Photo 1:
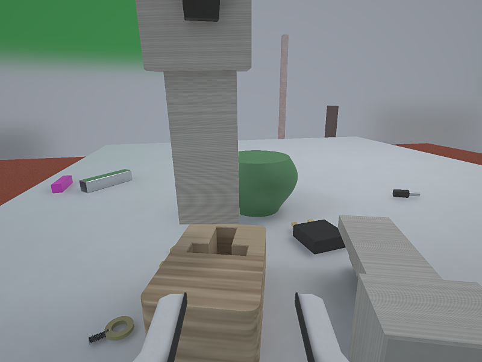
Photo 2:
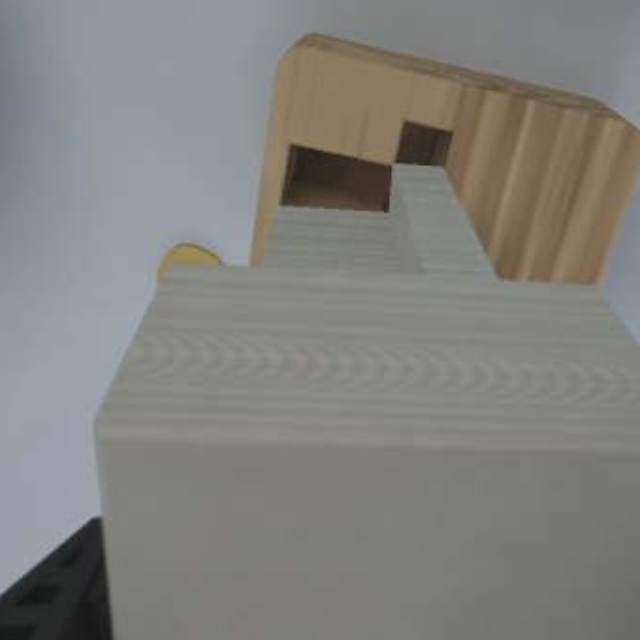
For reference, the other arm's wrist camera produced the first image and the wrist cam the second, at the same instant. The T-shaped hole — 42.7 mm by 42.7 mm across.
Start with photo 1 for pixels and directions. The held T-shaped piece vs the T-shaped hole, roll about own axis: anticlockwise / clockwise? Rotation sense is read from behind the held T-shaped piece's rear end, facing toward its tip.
Anticlockwise
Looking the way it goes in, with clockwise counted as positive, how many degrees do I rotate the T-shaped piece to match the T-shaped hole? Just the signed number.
+7.5
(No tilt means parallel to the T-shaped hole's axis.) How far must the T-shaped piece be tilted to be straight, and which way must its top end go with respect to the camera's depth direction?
3.6 degrees, top end away from the camera
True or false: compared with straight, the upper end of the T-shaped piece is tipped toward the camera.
True
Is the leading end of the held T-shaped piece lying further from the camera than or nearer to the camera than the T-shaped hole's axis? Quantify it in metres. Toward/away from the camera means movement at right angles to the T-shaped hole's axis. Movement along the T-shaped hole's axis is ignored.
Further, 0.0012 m
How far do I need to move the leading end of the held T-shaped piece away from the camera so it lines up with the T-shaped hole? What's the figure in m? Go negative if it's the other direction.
-0.0012
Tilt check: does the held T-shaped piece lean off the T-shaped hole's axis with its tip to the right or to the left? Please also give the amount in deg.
Right, 0.9°
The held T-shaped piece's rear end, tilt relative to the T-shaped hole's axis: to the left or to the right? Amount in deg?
Left, 0.9°
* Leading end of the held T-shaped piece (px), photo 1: (212, 210)
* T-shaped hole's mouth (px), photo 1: (221, 239)
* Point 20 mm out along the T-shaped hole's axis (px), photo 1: (221, 215)
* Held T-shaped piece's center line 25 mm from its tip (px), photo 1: (210, 179)
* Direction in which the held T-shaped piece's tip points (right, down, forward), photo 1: [0.02, 0.94, 0.35]
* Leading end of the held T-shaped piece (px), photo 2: (354, 241)
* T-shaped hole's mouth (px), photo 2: (360, 192)
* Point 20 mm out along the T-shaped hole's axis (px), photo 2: (358, 212)
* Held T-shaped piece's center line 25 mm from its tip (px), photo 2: (357, 276)
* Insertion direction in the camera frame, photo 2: [-0.03, -0.45, 0.89]
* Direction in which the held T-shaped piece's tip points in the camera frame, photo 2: [-0.09, -0.46, 0.88]
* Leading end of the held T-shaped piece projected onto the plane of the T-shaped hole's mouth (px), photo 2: (357, 215)
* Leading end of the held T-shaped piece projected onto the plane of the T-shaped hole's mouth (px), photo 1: (213, 238)
